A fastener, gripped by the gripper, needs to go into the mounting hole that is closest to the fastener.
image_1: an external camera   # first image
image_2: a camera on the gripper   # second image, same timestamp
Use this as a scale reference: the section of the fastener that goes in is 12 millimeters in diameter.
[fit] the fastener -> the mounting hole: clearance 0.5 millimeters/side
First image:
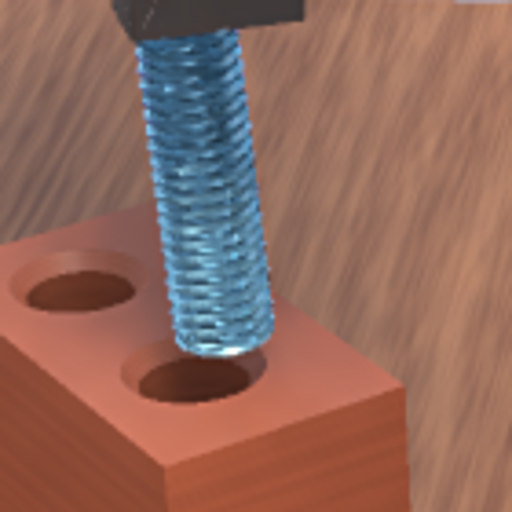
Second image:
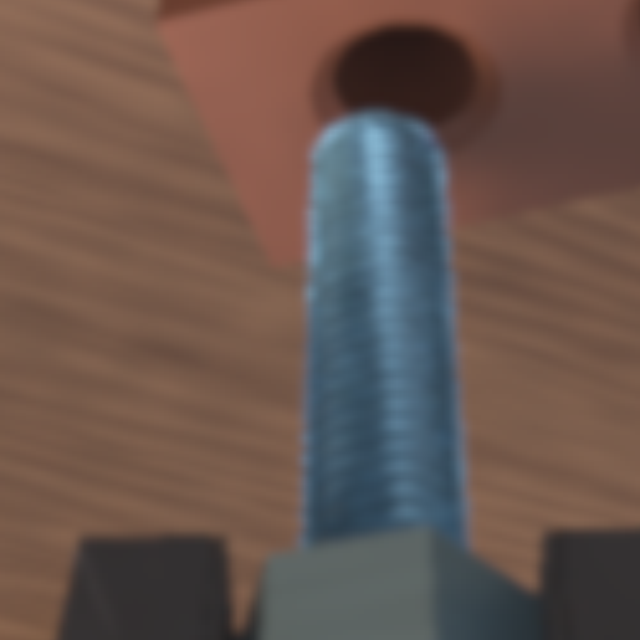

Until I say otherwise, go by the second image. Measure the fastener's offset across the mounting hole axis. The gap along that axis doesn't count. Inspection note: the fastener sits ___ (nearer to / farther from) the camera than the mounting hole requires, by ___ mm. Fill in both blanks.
Farther from, 3 mm
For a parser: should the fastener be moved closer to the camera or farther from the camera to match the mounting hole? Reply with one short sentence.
It should be moved closer to the camera.
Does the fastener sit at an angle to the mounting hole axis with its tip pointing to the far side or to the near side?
far side
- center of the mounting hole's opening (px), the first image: (193,368)
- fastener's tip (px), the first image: (225,334)
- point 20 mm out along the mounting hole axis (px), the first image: (182,215)
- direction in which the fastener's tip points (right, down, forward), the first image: [0.04, 0.89, 0.46]
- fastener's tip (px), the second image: (377,162)
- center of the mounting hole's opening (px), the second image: (406,93)
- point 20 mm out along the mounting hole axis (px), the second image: (413,256)
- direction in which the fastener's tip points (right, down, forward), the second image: [-0.01, -0.61, 0.79]
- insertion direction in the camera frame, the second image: [-0.01, -0.65, 0.76]
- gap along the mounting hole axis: 5 mm
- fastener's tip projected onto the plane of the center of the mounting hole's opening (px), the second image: (376,123)
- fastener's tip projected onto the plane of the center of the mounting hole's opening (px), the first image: (228,373)
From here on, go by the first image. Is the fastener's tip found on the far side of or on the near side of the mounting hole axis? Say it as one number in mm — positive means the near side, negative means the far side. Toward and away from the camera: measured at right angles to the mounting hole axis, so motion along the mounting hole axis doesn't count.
2
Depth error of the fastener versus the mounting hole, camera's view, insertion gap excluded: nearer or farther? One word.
nearer
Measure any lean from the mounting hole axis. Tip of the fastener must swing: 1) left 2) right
1
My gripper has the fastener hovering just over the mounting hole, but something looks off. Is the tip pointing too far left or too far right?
Too far right.
